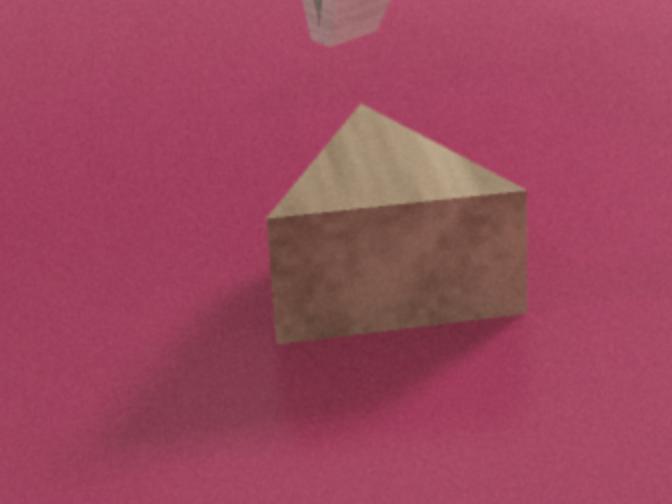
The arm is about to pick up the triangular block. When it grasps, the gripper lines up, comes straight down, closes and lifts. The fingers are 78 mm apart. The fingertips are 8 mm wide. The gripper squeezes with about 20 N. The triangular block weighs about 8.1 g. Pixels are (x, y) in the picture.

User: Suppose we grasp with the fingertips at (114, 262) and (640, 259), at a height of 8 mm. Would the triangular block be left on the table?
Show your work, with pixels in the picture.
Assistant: Way in: clear.
The fingers overlap it by 13 mm from their tips.
Width at the pads: 35 mm
Once gripped, the pads press on it about 10° from head-on.
Weight: about 8.1 g
Center of mass: (388, 230), 7 mm horizontally from the middle of where it's gripped
The pads can hold that.
Answer: No
